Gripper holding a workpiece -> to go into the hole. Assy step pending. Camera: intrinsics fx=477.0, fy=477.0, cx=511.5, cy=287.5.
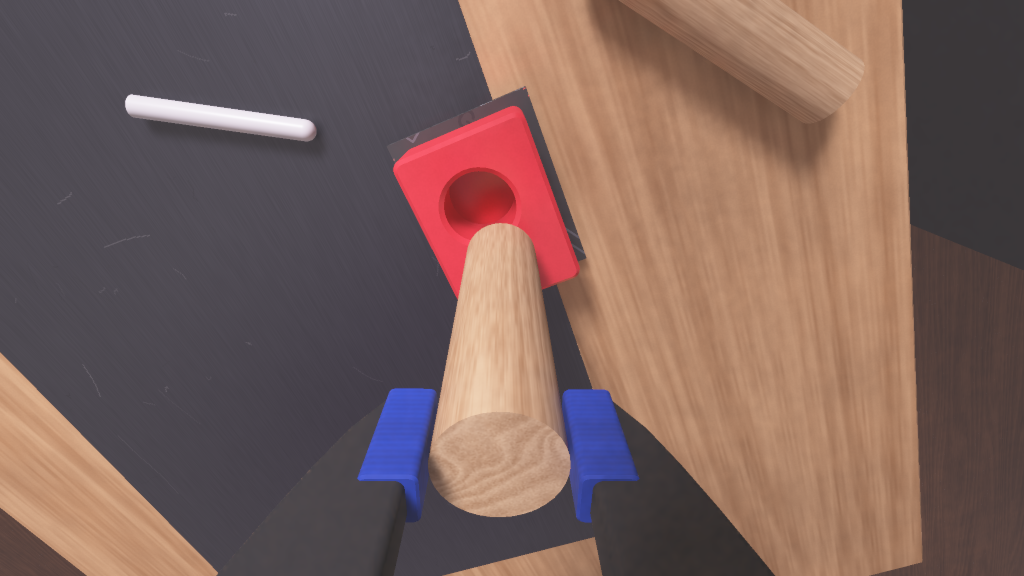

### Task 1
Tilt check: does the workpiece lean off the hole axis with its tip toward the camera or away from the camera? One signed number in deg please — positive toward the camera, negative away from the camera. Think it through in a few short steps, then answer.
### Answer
If it were straight, the workpiece would be seen about 22° from end-on
It's seen about 22° from end-on
Its back end leans 22 - 22 = 0°
Answer: 0
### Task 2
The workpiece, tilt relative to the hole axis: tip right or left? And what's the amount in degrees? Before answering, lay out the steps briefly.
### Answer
Tip at [501, 256]
50 mm back along its center line: [500, 316]
If it were straight, that would be at [501, 316]
The difference has a component of 1.2 px left
At about 3.23 px/mm, that's 1.2 / 3.23 = 0.4 mm
Its back end leans asin(0.4 / 50) = 0° that way
Answer: 0°
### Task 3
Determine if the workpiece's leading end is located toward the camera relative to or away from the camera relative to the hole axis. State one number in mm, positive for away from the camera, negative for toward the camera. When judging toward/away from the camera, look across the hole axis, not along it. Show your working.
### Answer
Tip at [501, 256], hole at [480, 209]
Gap along the axis ≈ 8.4 mm
Pushed straight in, it lands at [501, 248]
Its miss has a component of 38.5 px away from the camera
Scale that way ≈ 2.32 px/mm
Offset = 38.5 / 2.32 = 16.6 mm
Answer: 16.6
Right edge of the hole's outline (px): [516, 211]
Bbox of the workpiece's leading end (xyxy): [466, 223, 535, 287]
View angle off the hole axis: 17°
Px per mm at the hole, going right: 2.5
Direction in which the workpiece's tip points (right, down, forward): [-0.02, -0.43, 0.90]
